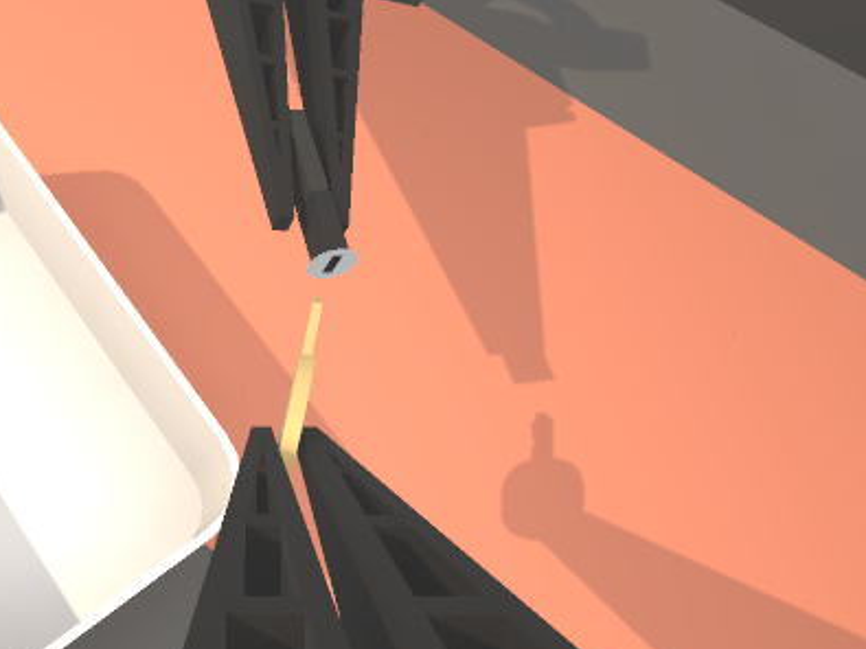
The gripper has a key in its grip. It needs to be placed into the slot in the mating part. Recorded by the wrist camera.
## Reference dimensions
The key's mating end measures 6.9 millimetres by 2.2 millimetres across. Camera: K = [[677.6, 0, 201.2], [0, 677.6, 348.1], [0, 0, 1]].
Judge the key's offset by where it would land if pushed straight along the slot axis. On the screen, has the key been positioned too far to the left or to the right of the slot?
It has been positioned too far to the left.
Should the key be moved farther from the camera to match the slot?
Yes
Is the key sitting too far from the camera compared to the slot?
No
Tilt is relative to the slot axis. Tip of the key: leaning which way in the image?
Right
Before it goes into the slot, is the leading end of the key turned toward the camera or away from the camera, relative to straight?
away
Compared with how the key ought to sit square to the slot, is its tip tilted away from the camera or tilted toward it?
Away from the camera
